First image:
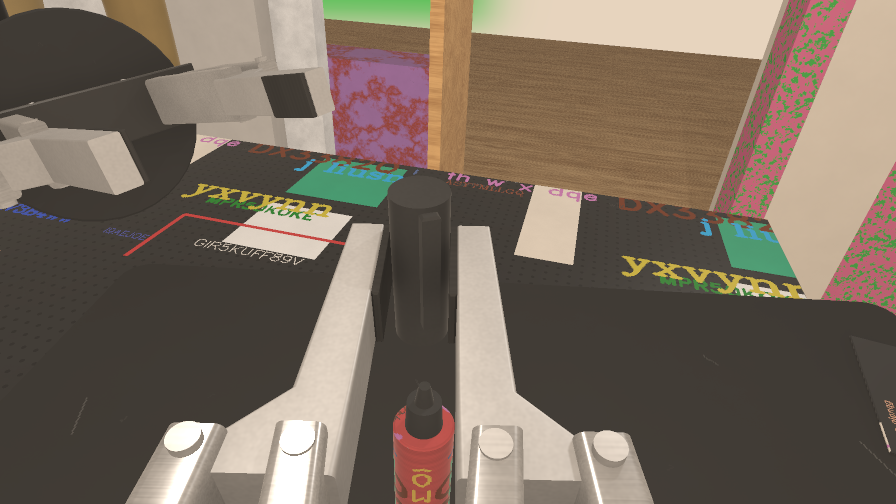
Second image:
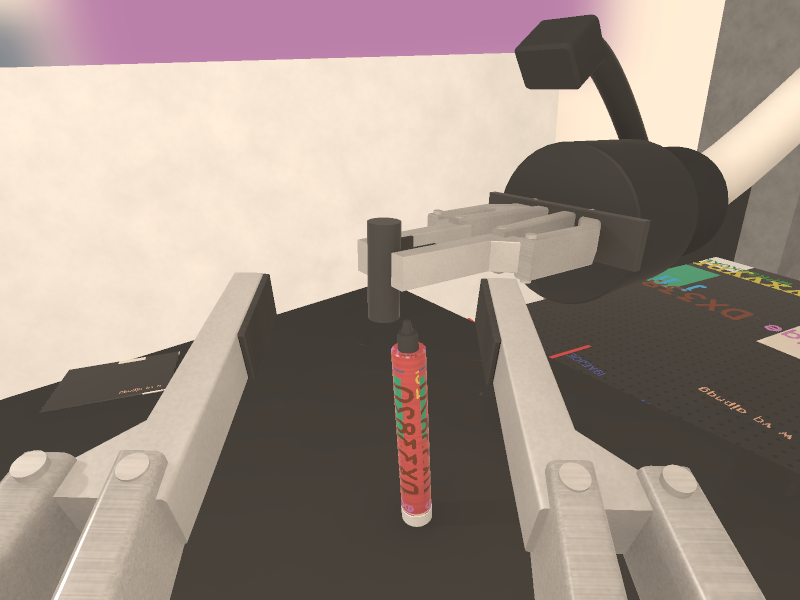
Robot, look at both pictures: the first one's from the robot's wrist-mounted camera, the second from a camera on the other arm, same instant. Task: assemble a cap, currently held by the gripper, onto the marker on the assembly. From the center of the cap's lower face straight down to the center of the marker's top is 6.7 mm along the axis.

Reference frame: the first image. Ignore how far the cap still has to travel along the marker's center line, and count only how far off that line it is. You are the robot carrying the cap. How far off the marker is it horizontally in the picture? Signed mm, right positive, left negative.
-0.9 mm

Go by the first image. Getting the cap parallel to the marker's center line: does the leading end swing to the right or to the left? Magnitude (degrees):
1 deg left

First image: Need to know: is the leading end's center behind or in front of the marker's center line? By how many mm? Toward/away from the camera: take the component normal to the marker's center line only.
12.8 mm behind

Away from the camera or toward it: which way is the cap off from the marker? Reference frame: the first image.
away

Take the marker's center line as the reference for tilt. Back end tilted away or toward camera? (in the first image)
toward
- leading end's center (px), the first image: (422, 327)
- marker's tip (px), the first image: (424, 385)
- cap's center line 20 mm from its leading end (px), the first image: (420, 265)
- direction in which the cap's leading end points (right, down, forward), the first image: [-0.02, 0.79, 0.61]
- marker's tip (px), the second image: (406, 320)
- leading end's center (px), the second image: (383, 316)
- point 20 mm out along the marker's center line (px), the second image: (404, 277)
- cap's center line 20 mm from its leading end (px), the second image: (384, 269)
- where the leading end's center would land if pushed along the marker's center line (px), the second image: (384, 331)
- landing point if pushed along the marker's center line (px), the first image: (421, 347)

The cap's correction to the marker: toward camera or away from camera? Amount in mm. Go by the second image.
Away from camera, 8.5 mm.

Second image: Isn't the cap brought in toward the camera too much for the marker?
Yes
